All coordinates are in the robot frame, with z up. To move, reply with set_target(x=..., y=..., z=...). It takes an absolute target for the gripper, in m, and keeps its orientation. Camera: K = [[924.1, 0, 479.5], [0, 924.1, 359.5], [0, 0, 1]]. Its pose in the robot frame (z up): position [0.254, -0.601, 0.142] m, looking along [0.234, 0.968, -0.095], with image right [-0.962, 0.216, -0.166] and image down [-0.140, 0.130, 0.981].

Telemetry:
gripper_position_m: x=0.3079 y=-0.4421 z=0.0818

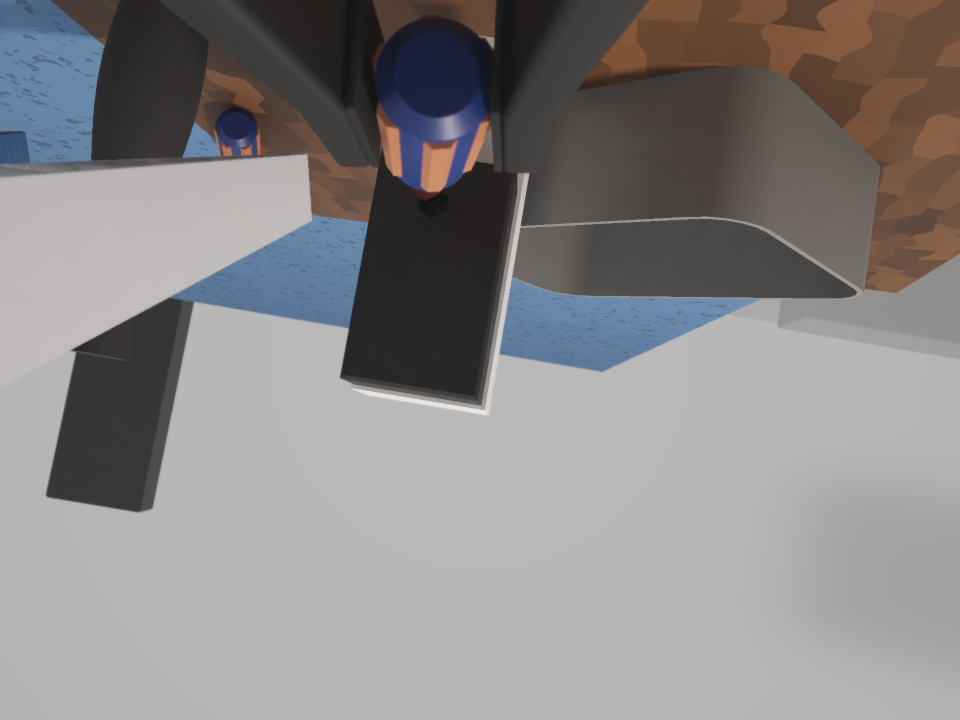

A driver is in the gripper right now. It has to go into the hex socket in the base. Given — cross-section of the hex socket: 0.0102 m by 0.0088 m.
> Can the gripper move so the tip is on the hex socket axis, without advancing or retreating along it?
set_target(x=0.3073, y=-0.4420, z=0.0819)
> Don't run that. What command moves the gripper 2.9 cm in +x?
set_target(x=0.3369, y=-0.4421, z=0.0818)
